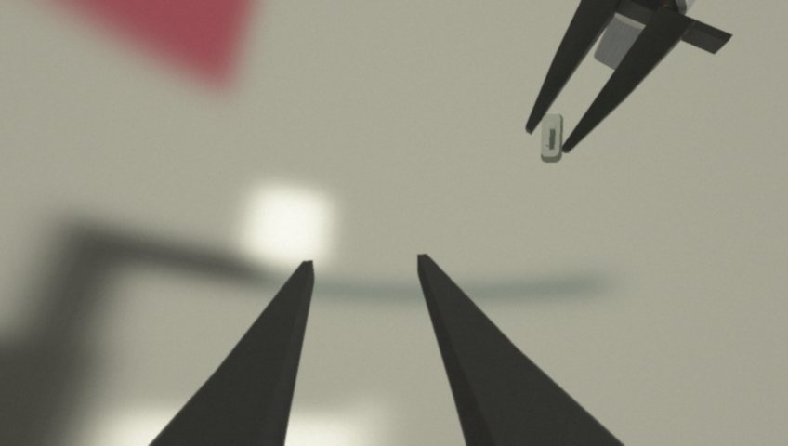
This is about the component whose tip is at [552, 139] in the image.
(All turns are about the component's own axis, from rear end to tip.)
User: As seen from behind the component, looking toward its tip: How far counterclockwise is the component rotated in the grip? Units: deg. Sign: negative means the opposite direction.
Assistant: -32
